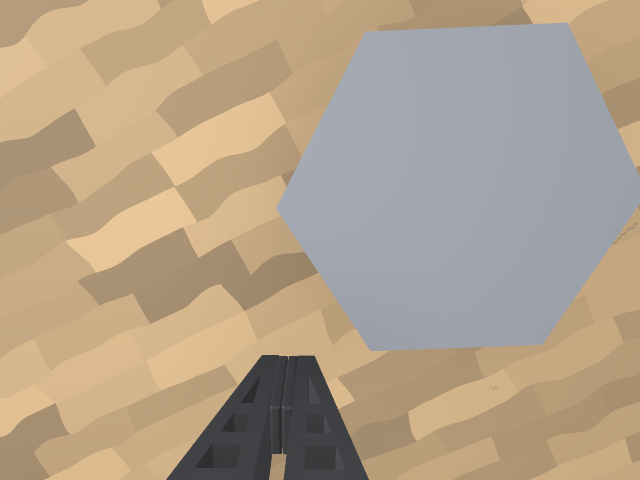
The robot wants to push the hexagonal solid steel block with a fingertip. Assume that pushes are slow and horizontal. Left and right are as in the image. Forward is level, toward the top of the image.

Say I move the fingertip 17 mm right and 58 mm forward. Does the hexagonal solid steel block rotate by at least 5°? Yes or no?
Yes

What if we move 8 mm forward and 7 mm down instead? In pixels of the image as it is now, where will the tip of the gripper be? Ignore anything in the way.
(289, 338)
